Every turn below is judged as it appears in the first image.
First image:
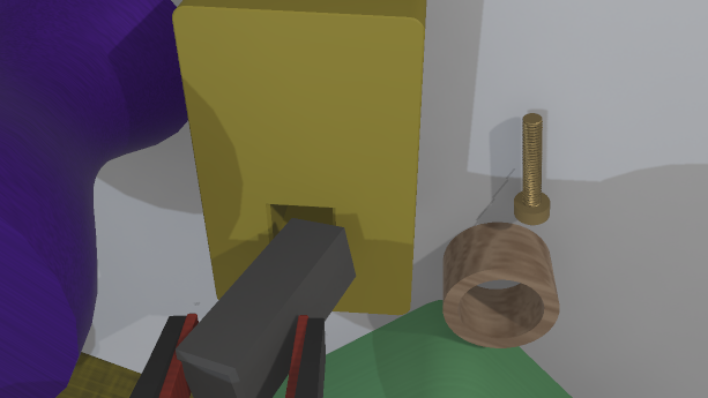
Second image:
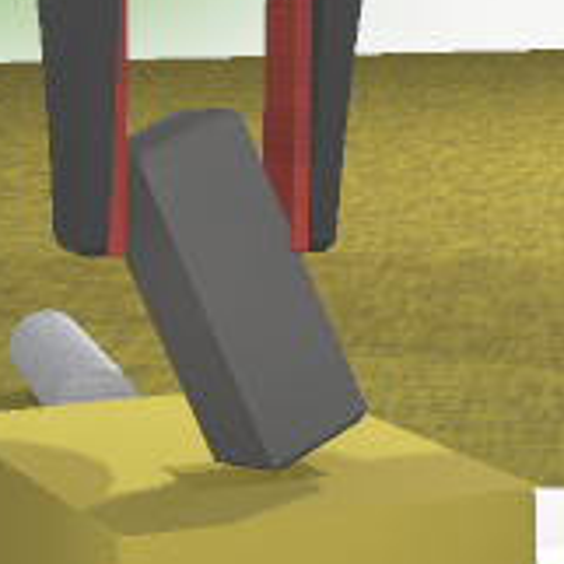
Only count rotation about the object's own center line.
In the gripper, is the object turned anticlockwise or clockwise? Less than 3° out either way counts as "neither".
anticlockwise
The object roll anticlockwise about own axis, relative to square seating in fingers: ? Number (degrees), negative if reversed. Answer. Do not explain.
+12
